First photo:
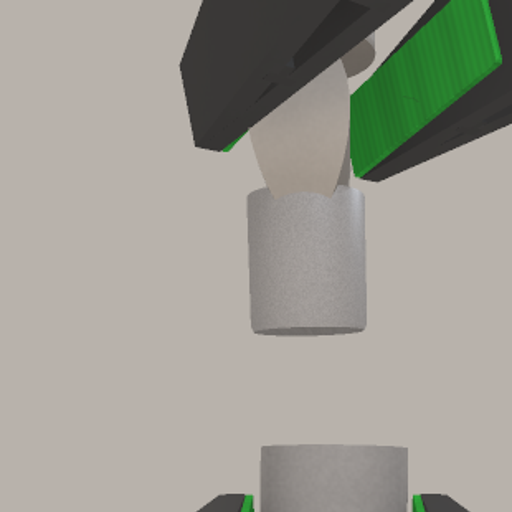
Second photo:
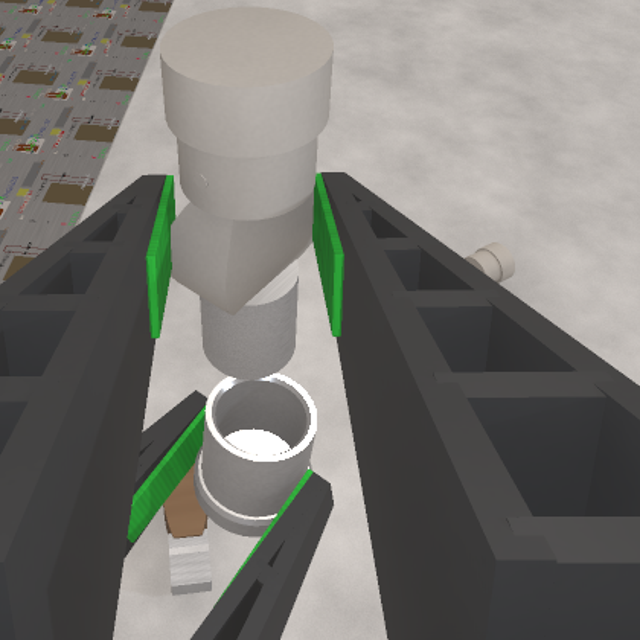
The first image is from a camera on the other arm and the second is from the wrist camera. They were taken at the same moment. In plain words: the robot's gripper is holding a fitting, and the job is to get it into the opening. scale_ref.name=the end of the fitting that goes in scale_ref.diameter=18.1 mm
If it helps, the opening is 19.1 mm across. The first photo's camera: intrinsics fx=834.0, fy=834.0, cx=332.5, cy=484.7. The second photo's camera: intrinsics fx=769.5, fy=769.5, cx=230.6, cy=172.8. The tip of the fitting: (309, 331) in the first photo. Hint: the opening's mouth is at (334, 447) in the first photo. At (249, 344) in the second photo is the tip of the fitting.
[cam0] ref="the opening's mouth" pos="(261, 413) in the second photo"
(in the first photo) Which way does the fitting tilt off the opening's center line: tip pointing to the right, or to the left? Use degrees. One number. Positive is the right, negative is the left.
+2
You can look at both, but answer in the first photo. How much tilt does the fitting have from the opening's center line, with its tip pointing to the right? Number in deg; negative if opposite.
+2
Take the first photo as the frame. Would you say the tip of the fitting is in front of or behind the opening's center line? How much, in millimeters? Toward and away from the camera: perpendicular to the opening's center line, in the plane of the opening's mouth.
1.2 mm in front
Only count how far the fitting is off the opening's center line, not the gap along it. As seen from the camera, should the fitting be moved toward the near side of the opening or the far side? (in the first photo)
far
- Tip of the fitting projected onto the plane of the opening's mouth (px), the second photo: (242, 406)
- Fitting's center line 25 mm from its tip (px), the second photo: (248, 249)
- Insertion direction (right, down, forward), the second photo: [-0.07, 0.83, 0.55]
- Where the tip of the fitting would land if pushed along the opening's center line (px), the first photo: (308, 447)
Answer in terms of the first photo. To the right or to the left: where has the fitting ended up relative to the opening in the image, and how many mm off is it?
To the left, 4.1 mm
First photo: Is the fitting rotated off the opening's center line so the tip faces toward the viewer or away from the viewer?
Away
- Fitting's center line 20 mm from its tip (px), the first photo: (305, 199)
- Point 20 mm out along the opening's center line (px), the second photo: (270, 344)
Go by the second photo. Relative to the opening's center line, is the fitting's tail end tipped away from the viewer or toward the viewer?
Toward
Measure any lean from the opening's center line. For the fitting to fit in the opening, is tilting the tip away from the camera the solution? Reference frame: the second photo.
No
